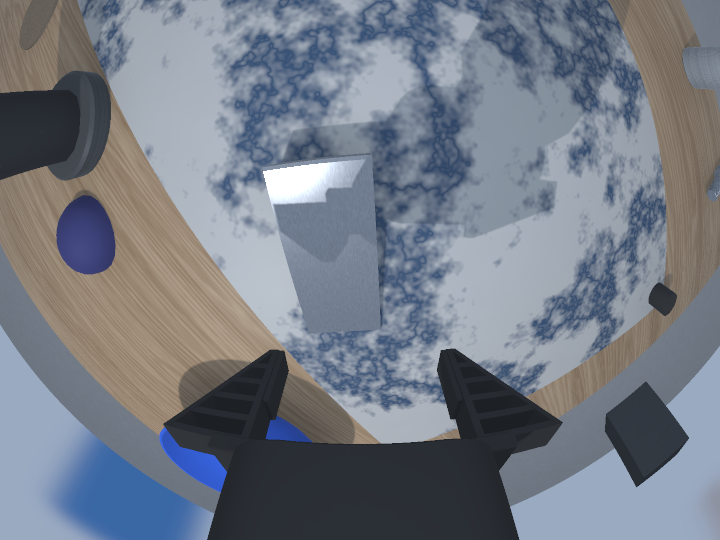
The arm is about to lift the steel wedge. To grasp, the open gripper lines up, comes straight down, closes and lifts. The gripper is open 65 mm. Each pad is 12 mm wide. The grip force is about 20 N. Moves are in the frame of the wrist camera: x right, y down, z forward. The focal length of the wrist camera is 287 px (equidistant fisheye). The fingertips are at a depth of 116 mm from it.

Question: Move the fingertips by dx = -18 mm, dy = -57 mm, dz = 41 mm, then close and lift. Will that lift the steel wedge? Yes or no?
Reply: Yes

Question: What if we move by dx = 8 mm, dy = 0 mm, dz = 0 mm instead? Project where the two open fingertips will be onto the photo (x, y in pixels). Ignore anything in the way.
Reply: (304, 361) and (455, 358)

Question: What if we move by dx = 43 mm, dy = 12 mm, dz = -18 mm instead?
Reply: (391, 408) and (541, 390)

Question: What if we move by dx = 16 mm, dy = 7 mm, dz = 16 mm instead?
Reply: (328, 365) and (461, 361)

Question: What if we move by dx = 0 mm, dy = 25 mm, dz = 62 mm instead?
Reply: (312, 367) and (411, 367)

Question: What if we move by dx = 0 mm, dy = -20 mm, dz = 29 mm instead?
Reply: (299, 307) and (425, 306)
